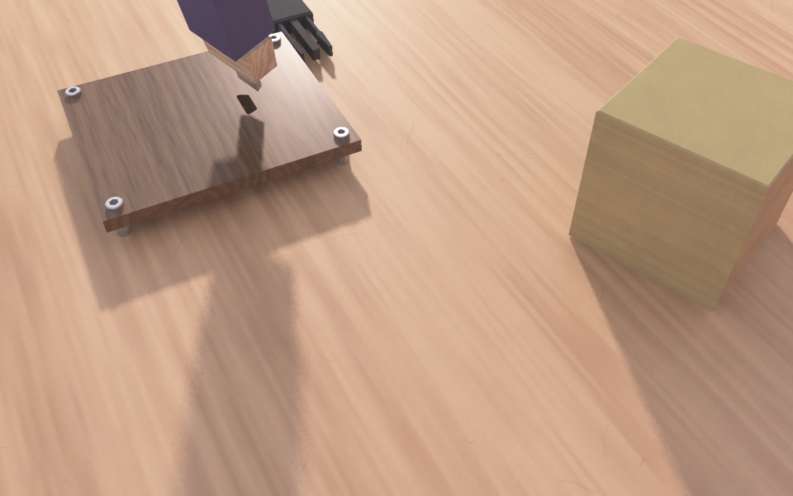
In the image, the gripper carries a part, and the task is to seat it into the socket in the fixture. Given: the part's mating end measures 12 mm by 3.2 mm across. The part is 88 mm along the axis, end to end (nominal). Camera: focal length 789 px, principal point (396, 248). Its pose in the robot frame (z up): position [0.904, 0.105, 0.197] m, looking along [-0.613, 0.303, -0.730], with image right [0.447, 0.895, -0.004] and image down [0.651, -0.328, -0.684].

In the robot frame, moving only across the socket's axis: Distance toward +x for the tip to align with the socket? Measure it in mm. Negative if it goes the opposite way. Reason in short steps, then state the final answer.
Move to the right ≈ -2.8 mm, along [0.24, 0.97, 0.00]
Move away from the viewer ≈ -3.9 mm, along [-0.97, 0.24, 0.00]
x: -2.8 × 0.24 + -3.9 × -0.97 = 3.1 mm
Answer: 3.1
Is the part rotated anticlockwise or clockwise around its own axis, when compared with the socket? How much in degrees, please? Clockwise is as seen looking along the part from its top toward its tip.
anticlockwise, 20°
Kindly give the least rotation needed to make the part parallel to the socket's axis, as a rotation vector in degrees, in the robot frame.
[-10, -8, 0]
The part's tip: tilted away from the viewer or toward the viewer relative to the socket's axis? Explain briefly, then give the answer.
If it were straight, the part would be seen about 56° from end-on
It's seen about 46° from end-on
Its top leans 56 - 46 = 10° toward the viewer, so its tip points away from the viewer
Answer: away
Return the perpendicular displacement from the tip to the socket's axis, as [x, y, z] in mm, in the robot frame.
[3.1, -3.7, 0.0]
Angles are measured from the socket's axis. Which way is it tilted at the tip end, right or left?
right
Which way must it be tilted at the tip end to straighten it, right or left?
left
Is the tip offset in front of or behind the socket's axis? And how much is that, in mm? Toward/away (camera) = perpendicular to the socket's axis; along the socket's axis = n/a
behind, 3.9 mm
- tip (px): (251, 82)
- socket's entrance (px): (247, 103)
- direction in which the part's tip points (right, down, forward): [0.10, 0.52, 0.85]
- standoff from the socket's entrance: 6.5 mm
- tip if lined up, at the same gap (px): (244, 89)
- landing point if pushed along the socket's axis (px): (253, 96)
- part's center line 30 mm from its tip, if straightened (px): (239, 11)
